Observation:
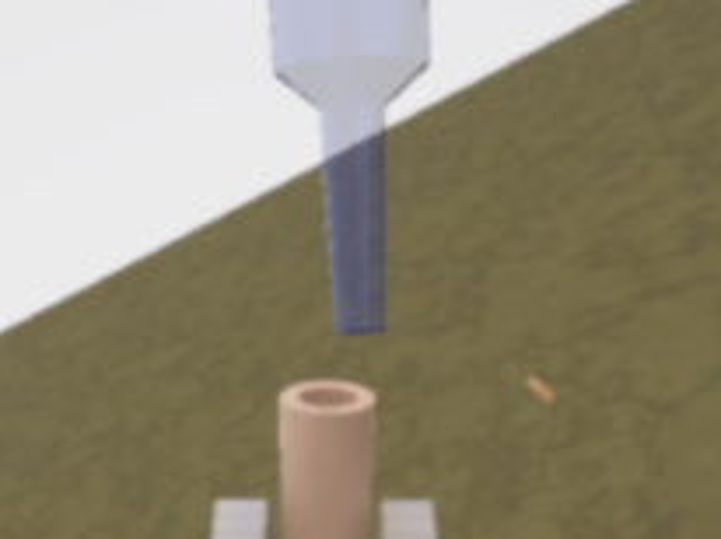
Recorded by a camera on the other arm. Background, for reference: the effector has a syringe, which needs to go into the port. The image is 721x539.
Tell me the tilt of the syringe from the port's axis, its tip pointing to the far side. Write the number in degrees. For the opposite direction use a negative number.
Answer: -9
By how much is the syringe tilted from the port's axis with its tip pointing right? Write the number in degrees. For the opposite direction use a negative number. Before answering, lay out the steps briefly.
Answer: Tip at [360, 331]
20 mm back along its center line: [351, 95]
If it were straight, that would be at [369, 93]
The difference has a component of 16.8 px left
At about 11.69 px/mm, that's 16.8 / 11.69 = 1.4 mm
Its back end leans asin(1.4 / 20) = 4° that way, so its tip points right
Final answer: 4
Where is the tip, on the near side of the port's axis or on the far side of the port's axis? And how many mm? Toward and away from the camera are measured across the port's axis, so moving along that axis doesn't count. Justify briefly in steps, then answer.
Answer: Tip at [360, 331], port at [327, 397]
Gap along the axis ≈ 9.9 mm
Pushed straight in, it lands at [356, 428]
Its miss has a component of 31.0 px to the near side
Scale that way ≈ 3.3 px/mm
Offset = 31.0 / 3.3 = 9.4 mm
Final answer: 9.4 mm to the near side
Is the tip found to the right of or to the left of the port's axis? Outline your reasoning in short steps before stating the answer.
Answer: Tip at [360, 331], port at [327, 397]
Gap along the axis ≈ 9.9 mm
Pushed straight in, it lands at [356, 428]
Its miss has a component of 29.4 px right
Scale that way ≈ 9.49 px/mm
Offset = 29.4 / 9.49 = 3.1 mm
Final answer: Right
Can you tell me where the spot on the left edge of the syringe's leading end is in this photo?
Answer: [335, 332]
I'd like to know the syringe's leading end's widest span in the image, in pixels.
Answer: 49
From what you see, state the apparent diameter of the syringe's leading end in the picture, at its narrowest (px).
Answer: 5
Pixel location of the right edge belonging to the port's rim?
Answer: [358, 397]
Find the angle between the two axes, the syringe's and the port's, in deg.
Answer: 10
